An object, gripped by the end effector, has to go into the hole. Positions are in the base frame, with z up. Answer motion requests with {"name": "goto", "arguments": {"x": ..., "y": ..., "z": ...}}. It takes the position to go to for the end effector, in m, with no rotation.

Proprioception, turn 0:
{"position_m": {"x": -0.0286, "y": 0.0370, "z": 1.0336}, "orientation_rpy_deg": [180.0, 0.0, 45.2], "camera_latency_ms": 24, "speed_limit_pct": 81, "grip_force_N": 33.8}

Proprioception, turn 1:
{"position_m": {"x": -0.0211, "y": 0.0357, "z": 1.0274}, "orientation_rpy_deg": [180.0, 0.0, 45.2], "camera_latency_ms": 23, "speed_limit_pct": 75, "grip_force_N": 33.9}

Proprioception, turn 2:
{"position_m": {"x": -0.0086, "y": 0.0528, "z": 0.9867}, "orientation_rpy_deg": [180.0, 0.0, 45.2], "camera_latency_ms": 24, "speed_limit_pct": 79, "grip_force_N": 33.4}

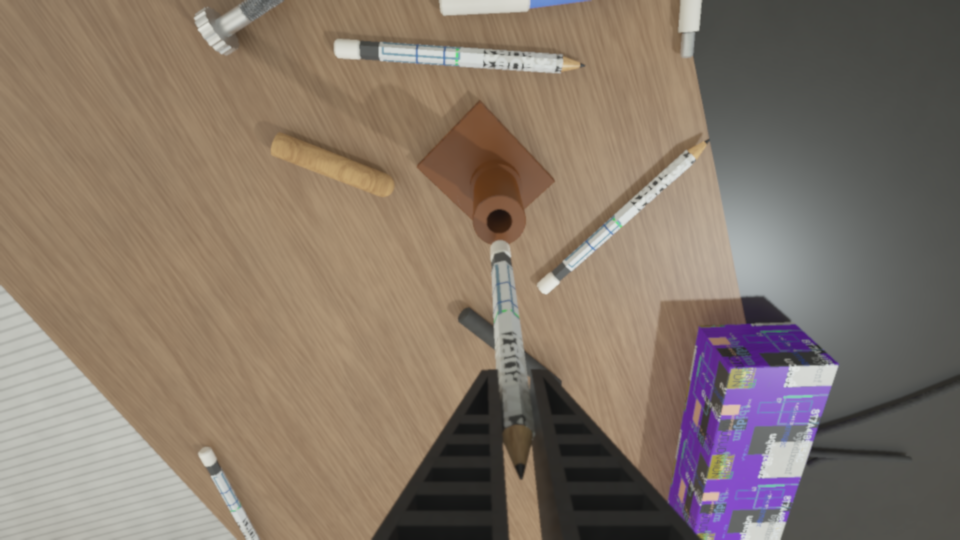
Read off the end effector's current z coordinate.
0.9867
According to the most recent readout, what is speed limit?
79%
